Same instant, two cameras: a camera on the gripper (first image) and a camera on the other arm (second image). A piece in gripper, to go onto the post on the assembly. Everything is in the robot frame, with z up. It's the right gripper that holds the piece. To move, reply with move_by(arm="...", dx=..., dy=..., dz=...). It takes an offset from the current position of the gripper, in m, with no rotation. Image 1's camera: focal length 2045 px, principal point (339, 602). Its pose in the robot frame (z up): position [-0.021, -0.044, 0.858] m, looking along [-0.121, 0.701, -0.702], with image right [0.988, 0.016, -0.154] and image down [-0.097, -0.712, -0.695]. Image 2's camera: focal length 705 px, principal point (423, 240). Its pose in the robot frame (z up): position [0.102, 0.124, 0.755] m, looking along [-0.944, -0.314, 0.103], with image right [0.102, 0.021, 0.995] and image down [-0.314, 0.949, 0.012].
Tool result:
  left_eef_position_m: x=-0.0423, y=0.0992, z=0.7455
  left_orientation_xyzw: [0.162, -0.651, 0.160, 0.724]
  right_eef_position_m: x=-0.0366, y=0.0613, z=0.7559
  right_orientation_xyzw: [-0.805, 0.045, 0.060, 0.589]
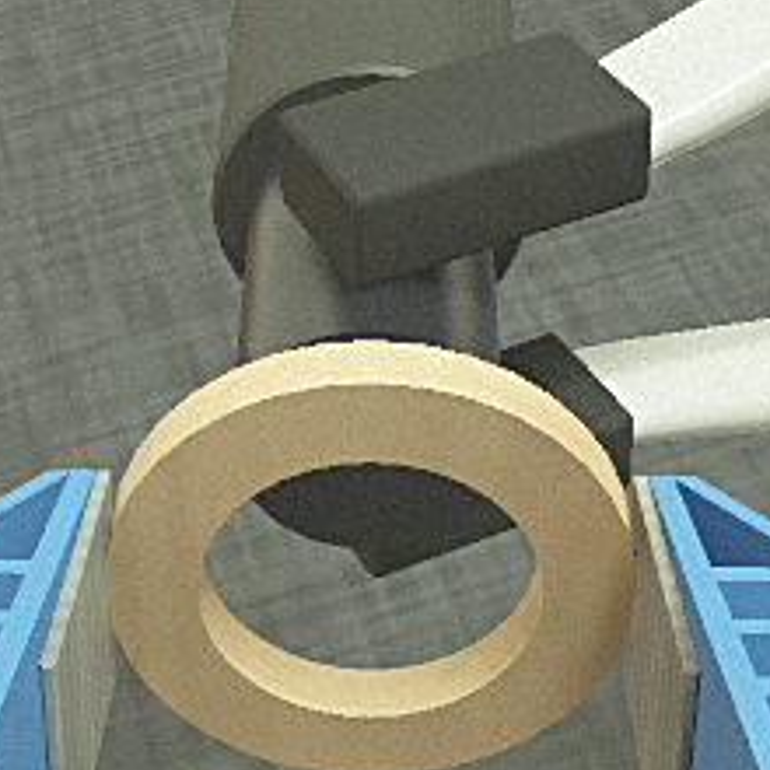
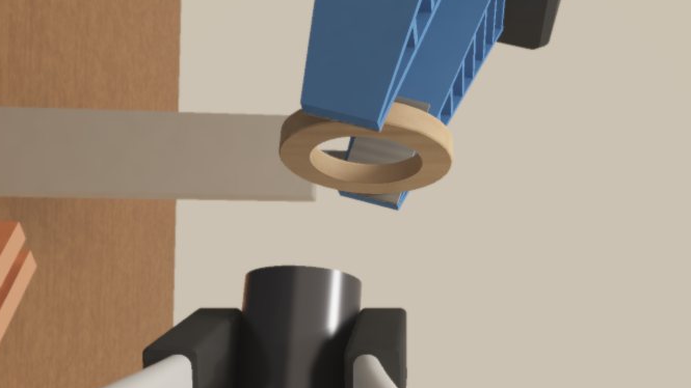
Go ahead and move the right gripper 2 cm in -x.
move_by(arm="right", dx=-0.0200, dy=0.0000, dz=0.0000)
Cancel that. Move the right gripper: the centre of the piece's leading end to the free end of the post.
move_by(arm="right", dx=-0.0022, dy=0.0259, dz=-0.0124)
